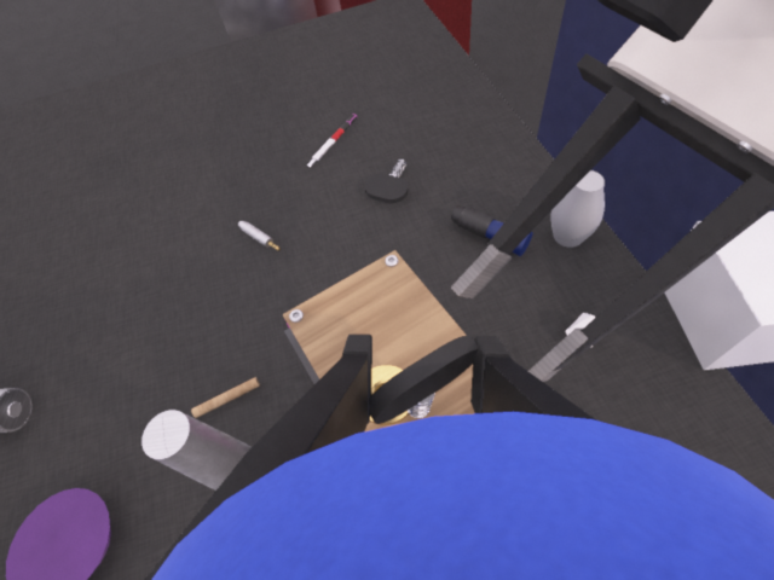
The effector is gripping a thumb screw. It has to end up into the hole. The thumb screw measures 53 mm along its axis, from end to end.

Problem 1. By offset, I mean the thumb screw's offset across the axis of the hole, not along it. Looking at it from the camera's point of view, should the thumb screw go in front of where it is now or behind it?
behind

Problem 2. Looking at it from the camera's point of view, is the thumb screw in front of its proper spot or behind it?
front

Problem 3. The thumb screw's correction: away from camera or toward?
Away from the camera.

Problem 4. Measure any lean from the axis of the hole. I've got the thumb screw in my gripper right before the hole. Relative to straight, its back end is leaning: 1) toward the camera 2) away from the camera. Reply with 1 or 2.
1

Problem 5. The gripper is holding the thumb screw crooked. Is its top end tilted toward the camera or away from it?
toward

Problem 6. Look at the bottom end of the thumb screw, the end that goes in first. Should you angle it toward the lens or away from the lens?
toward

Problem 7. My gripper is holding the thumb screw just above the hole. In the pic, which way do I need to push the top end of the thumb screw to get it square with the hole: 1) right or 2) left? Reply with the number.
2

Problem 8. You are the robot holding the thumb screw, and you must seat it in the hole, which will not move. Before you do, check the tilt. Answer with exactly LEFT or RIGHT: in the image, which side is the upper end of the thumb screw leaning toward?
RIGHT

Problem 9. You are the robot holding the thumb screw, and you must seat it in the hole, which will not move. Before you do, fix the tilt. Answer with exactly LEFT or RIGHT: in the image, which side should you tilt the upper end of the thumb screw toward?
LEFT

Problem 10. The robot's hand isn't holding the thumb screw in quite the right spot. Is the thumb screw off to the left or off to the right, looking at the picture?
It's off to the right.

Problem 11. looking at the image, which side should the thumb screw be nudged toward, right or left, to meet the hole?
left

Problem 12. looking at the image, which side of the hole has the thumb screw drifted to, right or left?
right
